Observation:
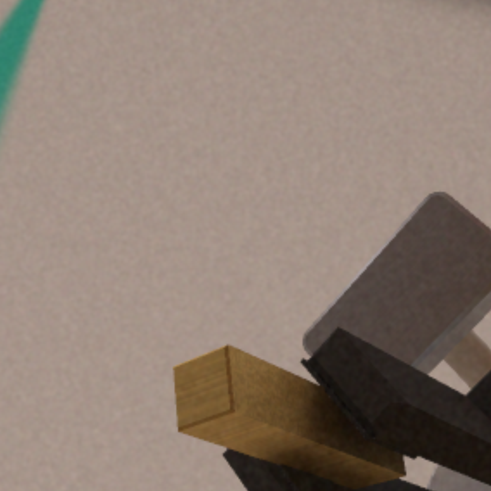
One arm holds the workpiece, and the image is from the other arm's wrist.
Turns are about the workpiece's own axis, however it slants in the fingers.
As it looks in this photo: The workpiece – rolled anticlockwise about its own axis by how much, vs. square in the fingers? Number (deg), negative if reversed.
-31
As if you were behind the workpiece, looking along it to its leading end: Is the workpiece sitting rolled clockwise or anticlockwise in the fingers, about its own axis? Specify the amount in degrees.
Anticlockwise, 31°
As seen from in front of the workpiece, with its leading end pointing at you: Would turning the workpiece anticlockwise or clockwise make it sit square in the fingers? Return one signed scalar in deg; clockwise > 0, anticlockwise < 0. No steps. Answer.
-31
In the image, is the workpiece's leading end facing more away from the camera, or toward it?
Toward
